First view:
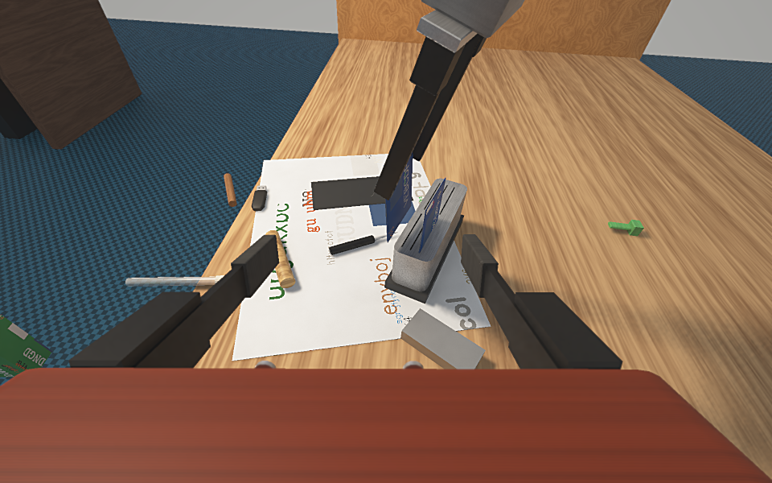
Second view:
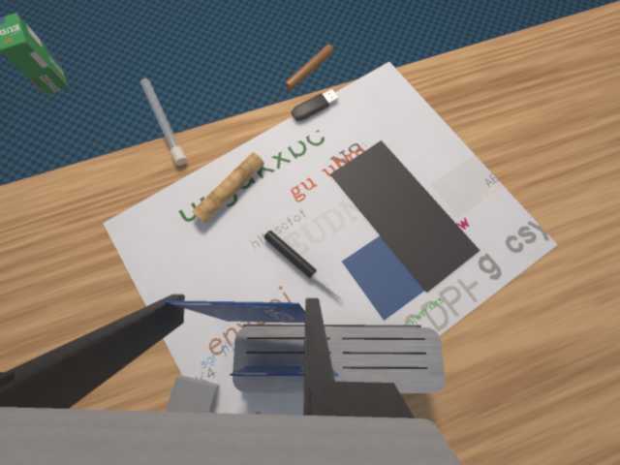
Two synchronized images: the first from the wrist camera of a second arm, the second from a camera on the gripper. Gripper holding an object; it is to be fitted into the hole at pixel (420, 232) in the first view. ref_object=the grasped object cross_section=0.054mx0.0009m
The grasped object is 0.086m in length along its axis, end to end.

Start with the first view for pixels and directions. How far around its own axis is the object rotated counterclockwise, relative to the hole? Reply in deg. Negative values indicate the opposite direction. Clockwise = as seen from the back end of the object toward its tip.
-1.2
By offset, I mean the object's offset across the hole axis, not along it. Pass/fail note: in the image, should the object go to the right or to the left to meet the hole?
To the right
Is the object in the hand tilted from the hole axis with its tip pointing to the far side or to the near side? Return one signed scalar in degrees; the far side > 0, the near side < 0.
+4.5
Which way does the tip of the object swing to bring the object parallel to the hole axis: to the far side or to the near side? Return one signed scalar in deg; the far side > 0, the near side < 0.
-4.5
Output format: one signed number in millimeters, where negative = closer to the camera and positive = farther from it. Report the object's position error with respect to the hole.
-5.4
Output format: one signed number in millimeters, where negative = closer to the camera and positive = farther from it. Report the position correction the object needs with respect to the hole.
5.4
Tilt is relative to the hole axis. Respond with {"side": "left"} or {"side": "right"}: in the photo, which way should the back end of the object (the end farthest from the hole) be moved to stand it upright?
{"side": "right"}
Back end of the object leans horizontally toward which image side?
Left
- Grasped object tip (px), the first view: (399, 223)
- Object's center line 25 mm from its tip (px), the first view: (399, 204)
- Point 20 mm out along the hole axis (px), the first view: (422, 217)
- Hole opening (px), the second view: (288, 352)
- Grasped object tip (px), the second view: (270, 321)
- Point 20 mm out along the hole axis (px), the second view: (287, 353)
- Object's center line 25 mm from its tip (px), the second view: (261, 317)
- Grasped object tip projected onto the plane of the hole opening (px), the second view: (271, 322)
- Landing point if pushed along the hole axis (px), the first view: (398, 233)
